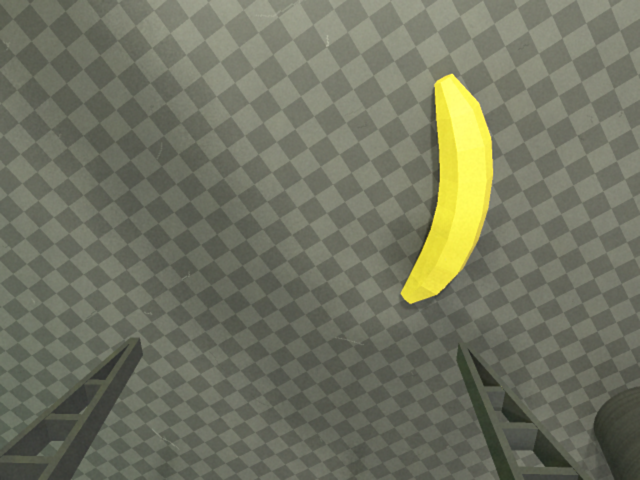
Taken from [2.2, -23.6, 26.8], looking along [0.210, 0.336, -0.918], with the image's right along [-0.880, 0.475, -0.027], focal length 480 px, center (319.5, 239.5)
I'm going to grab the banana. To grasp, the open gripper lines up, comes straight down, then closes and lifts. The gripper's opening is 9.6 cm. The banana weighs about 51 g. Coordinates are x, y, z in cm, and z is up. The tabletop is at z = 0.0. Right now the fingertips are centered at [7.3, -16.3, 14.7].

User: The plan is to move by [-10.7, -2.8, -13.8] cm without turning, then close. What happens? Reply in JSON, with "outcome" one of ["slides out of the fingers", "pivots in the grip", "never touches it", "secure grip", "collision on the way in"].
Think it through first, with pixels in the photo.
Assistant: Open fingertips: [379, 59] and [572, 59]
Their height above the table: 1.0 cm
Way in: clear.
Between the pads: nothing. They close 0.8 cm to the side of it.
Answer: {"outcome": "never touches it"}

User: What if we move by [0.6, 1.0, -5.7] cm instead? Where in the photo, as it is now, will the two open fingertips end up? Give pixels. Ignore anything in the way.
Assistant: [194, 287] and [421, 290]

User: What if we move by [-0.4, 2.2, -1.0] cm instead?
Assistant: [200, 372] and [486, 376]
